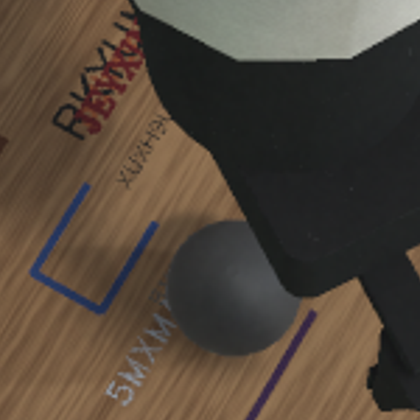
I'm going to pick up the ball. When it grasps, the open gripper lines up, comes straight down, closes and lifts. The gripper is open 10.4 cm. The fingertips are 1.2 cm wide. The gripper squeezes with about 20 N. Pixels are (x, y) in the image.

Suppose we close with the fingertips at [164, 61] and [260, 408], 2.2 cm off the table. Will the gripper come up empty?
No
